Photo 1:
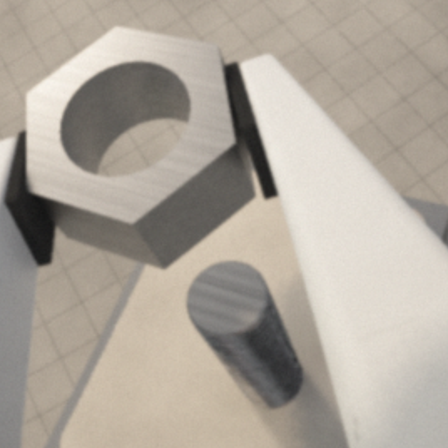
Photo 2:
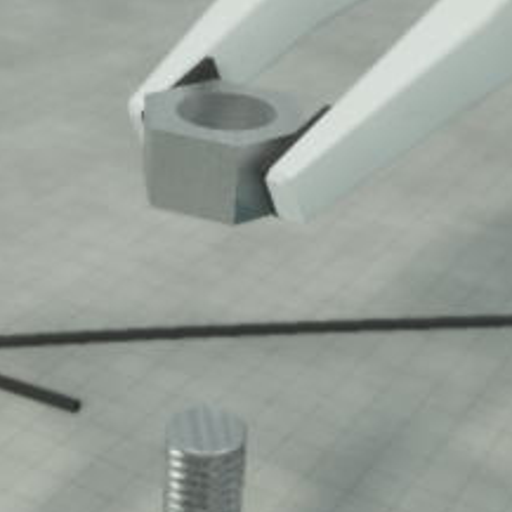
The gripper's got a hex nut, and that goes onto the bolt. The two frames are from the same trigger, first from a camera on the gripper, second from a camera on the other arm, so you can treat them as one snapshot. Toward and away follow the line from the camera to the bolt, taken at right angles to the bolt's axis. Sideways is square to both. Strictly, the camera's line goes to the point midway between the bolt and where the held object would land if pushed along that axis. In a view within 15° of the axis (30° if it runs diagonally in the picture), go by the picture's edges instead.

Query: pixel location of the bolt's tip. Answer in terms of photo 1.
(225, 297)
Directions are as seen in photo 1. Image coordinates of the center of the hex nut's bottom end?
(155, 171)
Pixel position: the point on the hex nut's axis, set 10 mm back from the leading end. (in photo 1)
(137, 140)
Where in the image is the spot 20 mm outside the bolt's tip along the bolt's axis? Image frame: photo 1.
(206, 263)
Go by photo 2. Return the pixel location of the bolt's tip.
(206, 428)
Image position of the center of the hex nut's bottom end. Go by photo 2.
(221, 187)
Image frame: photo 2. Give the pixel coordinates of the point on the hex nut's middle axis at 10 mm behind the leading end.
(224, 143)
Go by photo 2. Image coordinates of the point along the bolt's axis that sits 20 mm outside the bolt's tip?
(210, 357)
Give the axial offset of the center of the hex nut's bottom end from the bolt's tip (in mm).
61.6
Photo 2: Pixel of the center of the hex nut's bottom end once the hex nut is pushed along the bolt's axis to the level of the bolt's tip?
(209, 425)
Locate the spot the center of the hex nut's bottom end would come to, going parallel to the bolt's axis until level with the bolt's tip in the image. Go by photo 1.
(229, 301)
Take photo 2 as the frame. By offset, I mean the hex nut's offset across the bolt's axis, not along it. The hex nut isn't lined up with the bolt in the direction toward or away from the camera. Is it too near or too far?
Too far
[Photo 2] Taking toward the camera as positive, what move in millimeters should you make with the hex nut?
1.3 mm
